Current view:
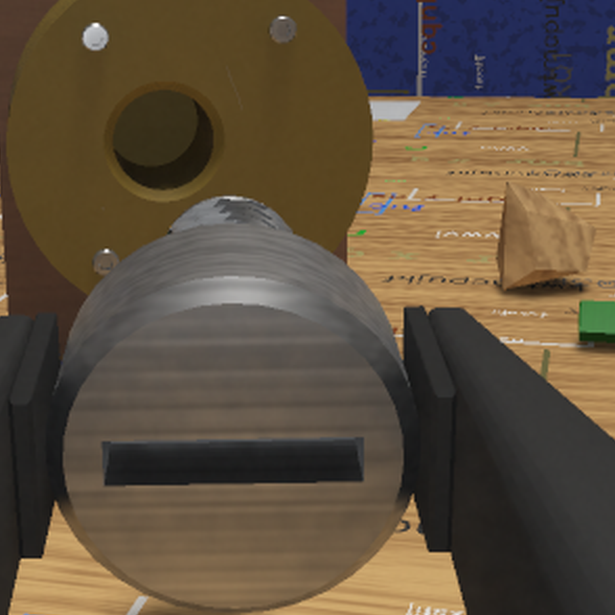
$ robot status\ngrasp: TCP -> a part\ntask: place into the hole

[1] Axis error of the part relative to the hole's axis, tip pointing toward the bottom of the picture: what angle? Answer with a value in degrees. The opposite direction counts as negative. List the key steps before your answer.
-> Tip at (229, 259)
50 mm back along its center line: (232, 420)
If it were straight, that would be at (298, 376)
The difference has a component of 43.4 px toward the bottom of the picture
At about 8.97 px/mm, that's 43.4 / 8.97 = 4.8 mm
Its rear end leans asin(4.8 / 50) = 6° that way, so its tip points toward the top of the picture
Answer: -6

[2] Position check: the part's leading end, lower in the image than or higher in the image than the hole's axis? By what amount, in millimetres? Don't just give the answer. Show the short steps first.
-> Tip at (229, 259), hole at (164, 142)
Gap along the axis ≈ 84.3 mm
Pushed straight in, it lands at (167, 155)
Its miss has a component of 14.0 px toward the bottom of the picture
Scale that way ≈ 4.94 px/mm
Offset = 14.0 / 4.94 = 2.8 mm
Answer: 2.8 mm lower

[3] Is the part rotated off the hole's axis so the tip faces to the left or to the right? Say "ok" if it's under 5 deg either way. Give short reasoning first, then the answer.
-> Tip at (229, 259)
50 mm back along its center line: (232, 420)
If it were straight, that would be at (298, 376)
The difference has a component of 64.5 px to the left
At about 9.35 px/mm, that's 64.5 / 9.35 = 6.9 mm
Its rear end leans asin(6.9 / 50) = 8° that way, so its tip points to the right
Answer: right

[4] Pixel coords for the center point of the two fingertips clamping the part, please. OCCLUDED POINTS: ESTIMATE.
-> (231, 380)

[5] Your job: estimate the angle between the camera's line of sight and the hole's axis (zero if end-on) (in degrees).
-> 11

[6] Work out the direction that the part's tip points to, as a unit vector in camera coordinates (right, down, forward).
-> [0.01, -0.31, 0.95]
